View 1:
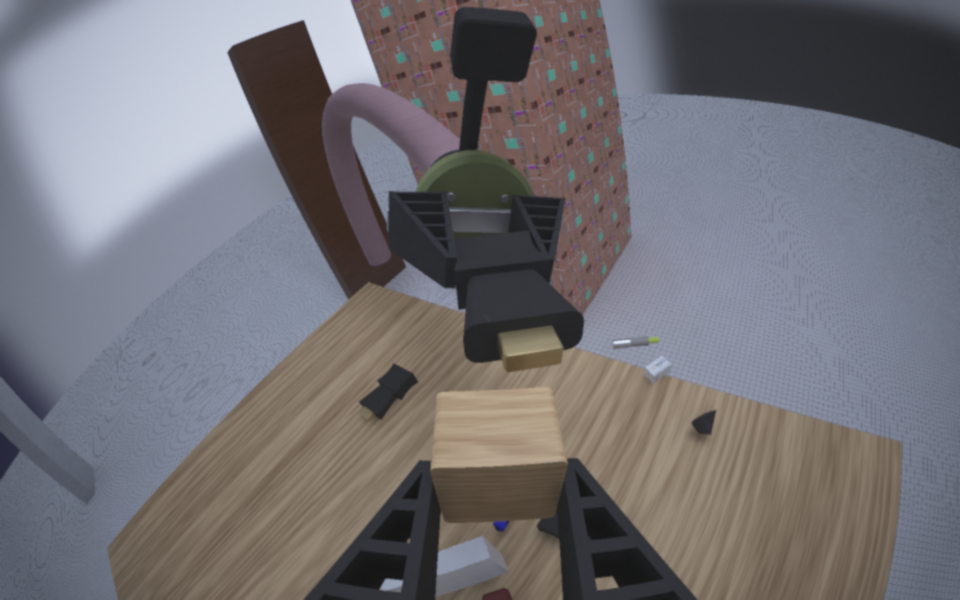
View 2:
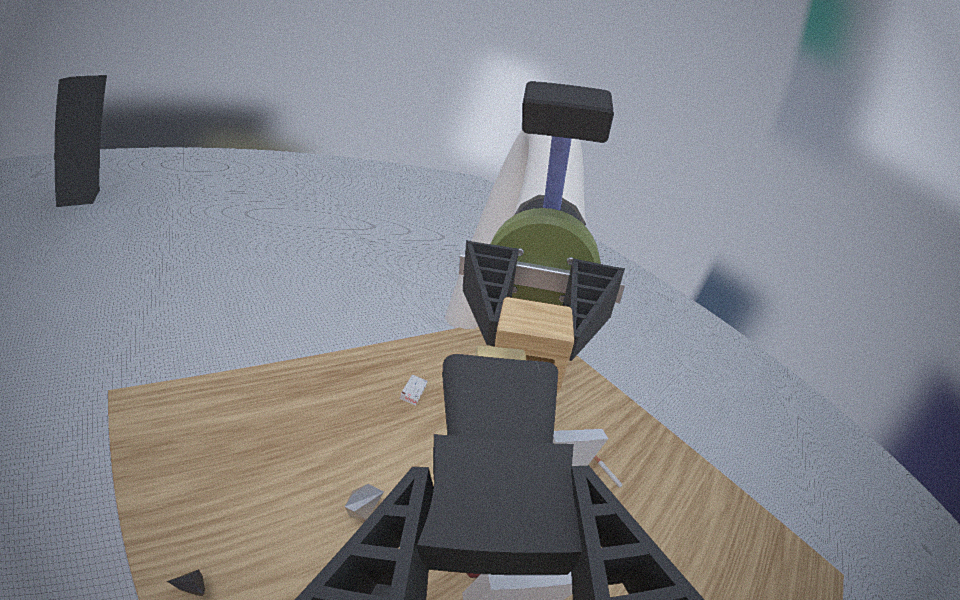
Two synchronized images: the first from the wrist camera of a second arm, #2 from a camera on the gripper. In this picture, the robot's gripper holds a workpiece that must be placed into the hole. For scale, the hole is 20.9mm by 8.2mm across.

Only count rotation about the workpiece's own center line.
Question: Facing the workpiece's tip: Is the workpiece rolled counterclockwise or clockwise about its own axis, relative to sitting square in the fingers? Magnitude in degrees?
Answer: counterclockwise, 8 degrees
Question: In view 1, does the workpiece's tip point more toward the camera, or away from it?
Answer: toward
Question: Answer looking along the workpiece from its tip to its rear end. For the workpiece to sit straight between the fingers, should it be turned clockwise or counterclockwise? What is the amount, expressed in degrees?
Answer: clockwise, 8 degrees
